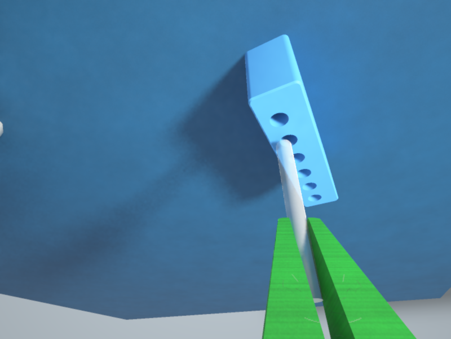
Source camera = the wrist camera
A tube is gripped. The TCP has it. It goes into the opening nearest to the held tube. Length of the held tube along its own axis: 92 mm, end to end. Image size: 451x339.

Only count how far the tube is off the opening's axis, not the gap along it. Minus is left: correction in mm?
3.8 mm
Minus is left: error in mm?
-3.8 mm
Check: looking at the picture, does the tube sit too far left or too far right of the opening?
Too far left
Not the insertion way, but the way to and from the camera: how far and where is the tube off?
1.6 mm too close to the camera
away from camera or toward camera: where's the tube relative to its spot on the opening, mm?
toward camera, 1.6 mm
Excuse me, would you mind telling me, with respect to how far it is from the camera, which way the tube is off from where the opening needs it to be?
Too near the camera
